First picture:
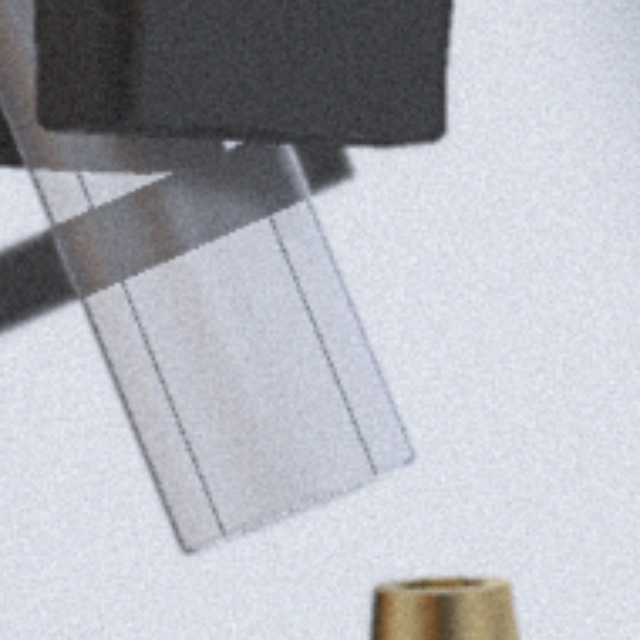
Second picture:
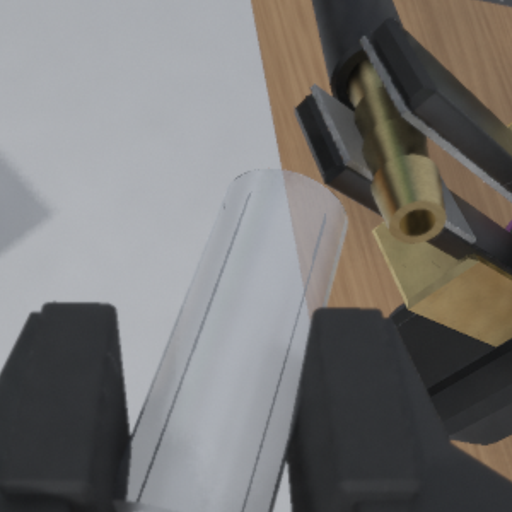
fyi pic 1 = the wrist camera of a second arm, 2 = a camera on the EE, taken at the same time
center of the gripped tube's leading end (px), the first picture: (302, 509)
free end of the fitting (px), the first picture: (441, 583)
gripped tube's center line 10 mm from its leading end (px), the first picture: (226, 322)
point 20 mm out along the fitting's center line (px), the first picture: (423, 125)
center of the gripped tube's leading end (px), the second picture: (285, 211)
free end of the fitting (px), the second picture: (417, 222)
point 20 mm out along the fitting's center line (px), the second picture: (463, 375)
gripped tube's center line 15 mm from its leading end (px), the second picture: (244, 340)
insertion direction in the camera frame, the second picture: [-0.04, -0.75, 0.66]
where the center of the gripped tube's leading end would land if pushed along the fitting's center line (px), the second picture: (284, 196)
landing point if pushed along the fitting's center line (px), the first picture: (304, 556)
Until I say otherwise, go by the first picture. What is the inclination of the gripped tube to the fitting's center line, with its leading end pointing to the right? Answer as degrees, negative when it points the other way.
+20
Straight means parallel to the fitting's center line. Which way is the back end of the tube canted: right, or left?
It's canted left.
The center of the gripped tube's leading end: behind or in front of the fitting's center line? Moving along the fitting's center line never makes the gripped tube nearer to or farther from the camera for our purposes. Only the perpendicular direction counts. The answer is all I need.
behind
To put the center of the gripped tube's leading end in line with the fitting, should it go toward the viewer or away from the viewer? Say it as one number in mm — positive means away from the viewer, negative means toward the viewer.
-13.5
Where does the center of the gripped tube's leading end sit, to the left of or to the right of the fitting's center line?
left
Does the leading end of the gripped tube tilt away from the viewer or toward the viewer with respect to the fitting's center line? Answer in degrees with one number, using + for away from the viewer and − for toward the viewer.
-7
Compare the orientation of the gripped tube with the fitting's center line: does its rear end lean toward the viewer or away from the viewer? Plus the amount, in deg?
7° away
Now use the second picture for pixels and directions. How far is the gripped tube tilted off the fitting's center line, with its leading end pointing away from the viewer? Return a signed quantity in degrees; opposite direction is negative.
-6
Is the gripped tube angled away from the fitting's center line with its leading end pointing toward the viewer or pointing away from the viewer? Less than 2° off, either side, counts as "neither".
toward
